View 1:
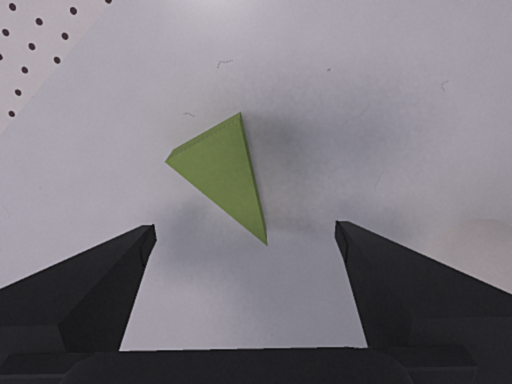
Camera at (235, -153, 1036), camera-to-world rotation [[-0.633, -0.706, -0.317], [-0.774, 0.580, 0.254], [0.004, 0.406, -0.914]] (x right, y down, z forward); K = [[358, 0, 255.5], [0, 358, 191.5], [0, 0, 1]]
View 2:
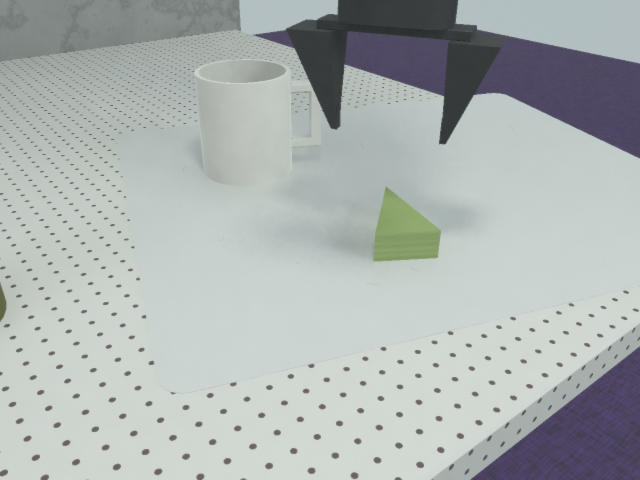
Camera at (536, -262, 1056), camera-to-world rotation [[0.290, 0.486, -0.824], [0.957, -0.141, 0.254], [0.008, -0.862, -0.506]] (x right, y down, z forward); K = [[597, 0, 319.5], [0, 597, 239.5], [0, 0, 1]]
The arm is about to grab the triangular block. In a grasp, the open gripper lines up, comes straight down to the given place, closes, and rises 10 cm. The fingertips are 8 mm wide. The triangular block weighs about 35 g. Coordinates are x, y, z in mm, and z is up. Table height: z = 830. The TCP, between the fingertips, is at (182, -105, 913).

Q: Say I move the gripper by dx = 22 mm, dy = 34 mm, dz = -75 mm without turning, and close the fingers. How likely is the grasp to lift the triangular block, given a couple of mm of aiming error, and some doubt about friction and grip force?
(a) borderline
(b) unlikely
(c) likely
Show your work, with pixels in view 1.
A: Open fingertips: (121, 174) and (241, 172)
Their height above the table: 8 mm
Way in: a finger hits the triangular block at (242, 187).
Answer: b

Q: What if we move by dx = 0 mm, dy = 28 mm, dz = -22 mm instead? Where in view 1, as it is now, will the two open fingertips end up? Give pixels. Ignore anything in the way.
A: (125, 241) and (276, 238)

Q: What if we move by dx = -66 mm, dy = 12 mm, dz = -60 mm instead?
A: (243, 265) and (358, 262)

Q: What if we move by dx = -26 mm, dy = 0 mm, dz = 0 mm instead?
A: (200, 273) and (369, 270)

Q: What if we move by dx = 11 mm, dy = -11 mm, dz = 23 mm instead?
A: (137, 228) and (359, 223)

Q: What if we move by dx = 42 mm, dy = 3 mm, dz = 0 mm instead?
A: (64, 158) and (260, 154)

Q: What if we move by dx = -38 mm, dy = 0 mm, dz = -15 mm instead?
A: (222, 270) and (374, 267)

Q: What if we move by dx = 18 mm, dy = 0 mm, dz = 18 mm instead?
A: (104, 223) and (315, 219)
